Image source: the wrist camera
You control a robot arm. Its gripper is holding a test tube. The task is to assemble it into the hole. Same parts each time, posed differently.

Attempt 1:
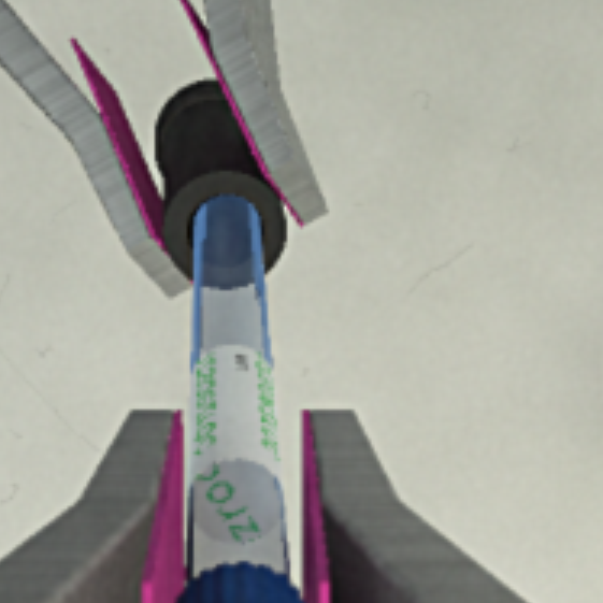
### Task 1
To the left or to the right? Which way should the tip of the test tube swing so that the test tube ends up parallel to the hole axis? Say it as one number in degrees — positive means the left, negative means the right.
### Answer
2
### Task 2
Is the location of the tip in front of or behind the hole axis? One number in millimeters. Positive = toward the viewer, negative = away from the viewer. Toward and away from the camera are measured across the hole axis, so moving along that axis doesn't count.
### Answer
3.9
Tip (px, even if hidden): [227, 223]
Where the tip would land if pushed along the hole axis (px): [224, 205]
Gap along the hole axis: 8.7 mm

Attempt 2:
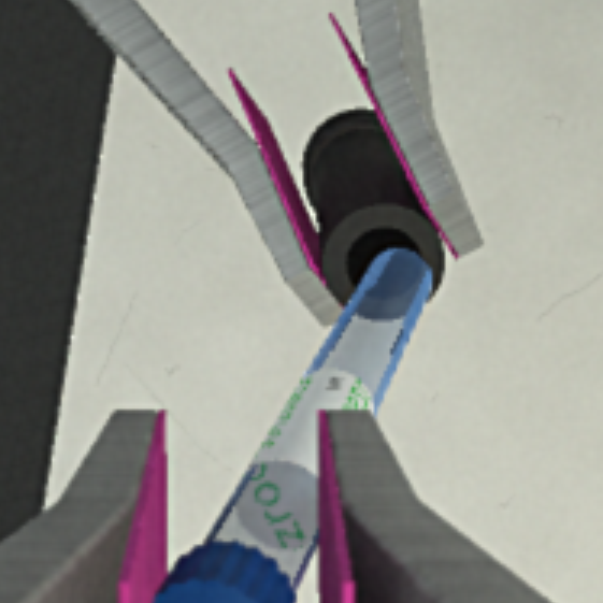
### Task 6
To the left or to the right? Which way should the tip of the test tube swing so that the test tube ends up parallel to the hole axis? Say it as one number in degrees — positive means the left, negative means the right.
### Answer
13
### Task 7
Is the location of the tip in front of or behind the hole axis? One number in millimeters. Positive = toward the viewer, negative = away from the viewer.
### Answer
1.3
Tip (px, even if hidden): [401, 278]
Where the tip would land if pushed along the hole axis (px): [394, 252]
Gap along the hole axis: 11.8 mm

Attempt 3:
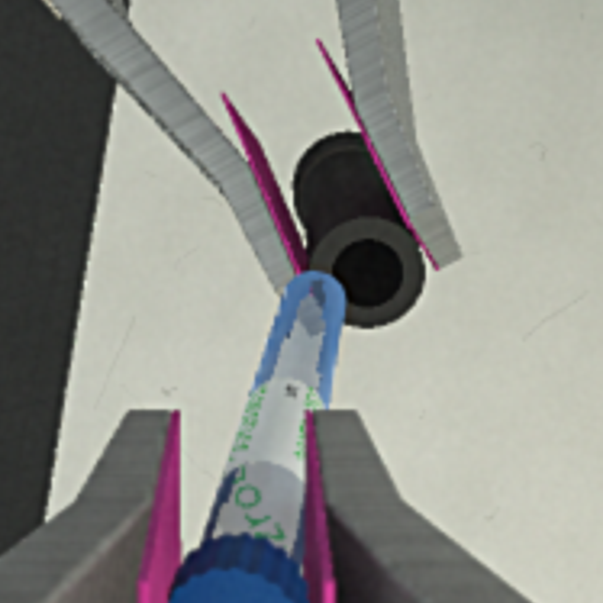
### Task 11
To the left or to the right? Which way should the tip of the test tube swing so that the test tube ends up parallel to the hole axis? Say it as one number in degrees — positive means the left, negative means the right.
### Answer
5
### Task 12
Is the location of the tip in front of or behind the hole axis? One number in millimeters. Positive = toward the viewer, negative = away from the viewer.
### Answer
4.5
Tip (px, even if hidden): [314, 301]
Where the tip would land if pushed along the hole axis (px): [309, 255]
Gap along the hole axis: 22.7 mm

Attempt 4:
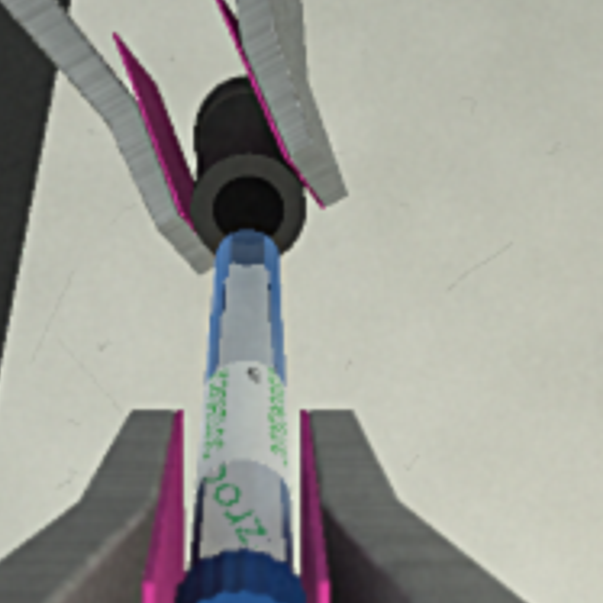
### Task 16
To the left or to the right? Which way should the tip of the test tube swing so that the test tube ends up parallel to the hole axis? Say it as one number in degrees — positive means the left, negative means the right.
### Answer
0
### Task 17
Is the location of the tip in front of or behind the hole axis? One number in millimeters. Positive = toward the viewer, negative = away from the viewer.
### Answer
0.0
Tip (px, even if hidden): [247, 259]
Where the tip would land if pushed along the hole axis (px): [248, 210]
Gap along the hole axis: 25.5 mm

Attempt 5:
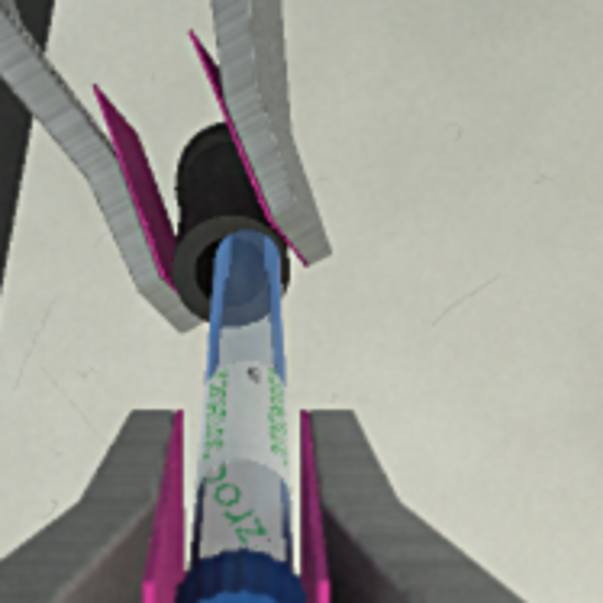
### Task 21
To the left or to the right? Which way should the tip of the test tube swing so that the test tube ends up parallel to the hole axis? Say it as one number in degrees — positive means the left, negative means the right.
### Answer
1
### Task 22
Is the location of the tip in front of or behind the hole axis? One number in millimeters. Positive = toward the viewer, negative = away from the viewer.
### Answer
8.2
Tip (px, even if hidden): [247, 259]
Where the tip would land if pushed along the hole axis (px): [247, 221]
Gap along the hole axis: 18.4 mm

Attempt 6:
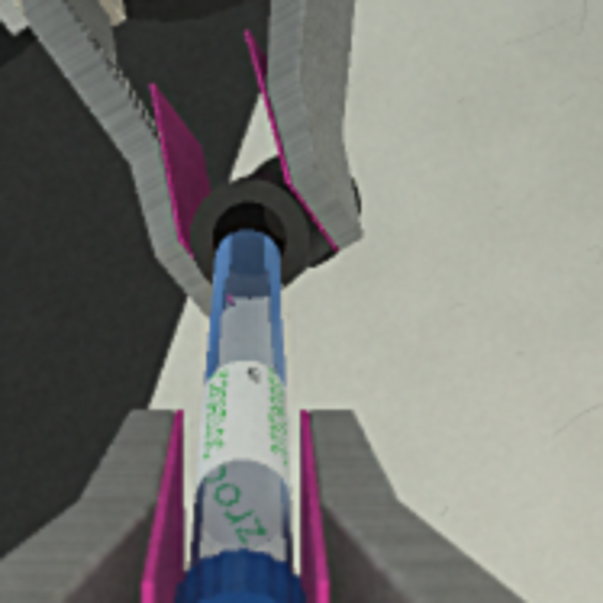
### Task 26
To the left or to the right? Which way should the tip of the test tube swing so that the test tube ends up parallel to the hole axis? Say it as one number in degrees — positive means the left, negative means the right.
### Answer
-10
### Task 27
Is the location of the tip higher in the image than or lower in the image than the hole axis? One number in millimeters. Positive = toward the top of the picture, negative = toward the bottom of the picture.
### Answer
-1.4
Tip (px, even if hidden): [247, 259]
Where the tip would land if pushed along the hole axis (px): [264, 248]
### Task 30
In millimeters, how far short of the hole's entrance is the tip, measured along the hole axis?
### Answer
Hard to tell from nearly end-on: about 0 to 23 mm. A side view would settle it.

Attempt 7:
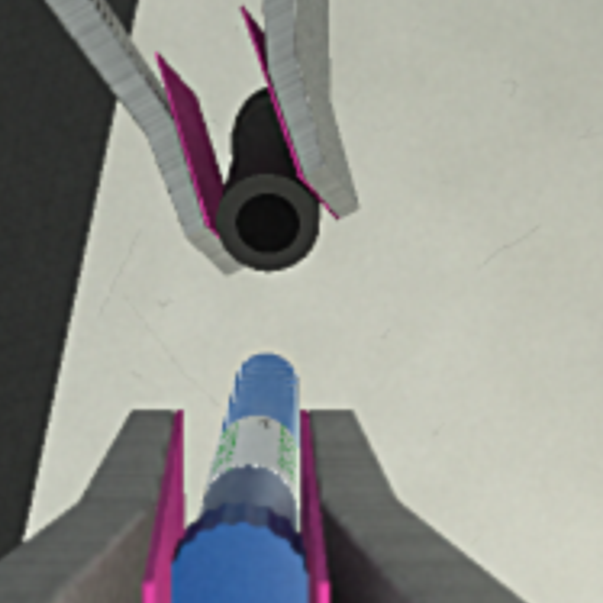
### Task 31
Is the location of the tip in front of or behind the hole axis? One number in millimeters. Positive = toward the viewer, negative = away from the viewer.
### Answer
-3.8
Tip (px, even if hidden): [266, 383]
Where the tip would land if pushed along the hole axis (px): [285, 246]
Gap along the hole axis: 56.2 mm

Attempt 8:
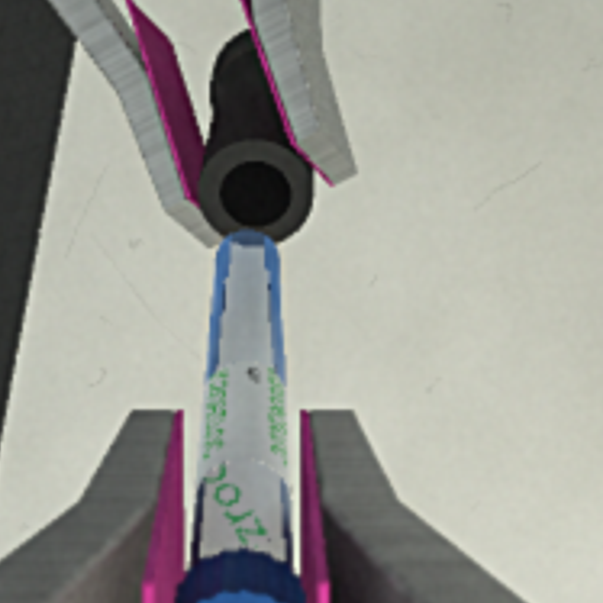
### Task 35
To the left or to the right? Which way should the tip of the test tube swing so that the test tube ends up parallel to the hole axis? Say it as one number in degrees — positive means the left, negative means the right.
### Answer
-2
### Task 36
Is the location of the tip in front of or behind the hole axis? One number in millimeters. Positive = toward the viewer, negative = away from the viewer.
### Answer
0.9
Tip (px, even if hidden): [247, 259]
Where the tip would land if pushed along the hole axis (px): [255, 189]
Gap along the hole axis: 26.0 mm
